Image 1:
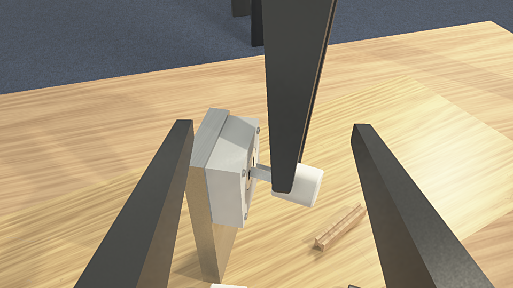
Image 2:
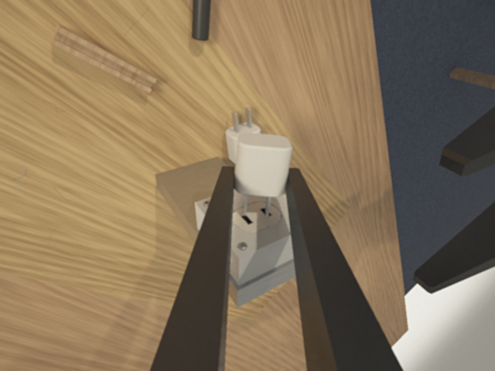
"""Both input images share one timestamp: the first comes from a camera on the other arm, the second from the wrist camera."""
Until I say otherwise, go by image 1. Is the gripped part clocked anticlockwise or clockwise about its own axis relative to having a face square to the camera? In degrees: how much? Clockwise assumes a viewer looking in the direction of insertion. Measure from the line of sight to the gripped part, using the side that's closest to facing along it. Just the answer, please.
anticlockwise, 16°
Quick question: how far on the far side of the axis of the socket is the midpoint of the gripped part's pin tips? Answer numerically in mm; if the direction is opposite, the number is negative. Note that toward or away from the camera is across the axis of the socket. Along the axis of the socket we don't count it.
1
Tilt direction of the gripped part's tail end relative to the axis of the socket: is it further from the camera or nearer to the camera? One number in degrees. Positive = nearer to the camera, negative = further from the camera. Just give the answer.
3
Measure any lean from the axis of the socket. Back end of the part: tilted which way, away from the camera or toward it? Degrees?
Toward the camera, 3°
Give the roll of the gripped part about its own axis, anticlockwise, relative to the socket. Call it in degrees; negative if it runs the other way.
-32
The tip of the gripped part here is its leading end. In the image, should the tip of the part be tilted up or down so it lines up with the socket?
down
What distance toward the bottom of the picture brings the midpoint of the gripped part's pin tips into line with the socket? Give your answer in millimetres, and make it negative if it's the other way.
0
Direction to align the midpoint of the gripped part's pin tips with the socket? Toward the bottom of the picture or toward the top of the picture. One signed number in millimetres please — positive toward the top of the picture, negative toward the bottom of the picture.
0
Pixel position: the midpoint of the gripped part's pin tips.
(253, 169)
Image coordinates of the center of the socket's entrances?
(251, 168)
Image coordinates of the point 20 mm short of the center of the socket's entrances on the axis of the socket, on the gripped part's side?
(281, 172)
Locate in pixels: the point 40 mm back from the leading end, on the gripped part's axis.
(312, 186)
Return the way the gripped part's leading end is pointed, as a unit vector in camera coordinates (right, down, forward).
[-0.94, -0.27, 0.23]
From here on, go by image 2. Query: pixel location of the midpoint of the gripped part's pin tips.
(255, 213)
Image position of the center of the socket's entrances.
(256, 215)
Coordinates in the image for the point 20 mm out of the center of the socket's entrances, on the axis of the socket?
(257, 187)
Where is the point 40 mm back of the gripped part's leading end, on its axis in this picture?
(263, 147)
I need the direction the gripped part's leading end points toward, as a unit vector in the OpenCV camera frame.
[-0.09, 0.89, 0.46]
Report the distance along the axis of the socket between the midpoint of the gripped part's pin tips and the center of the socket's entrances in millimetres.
1 mm
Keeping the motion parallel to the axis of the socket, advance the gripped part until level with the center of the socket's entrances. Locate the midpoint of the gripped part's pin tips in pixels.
(255, 215)
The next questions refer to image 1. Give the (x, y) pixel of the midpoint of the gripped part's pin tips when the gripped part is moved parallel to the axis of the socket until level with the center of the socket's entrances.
(251, 168)
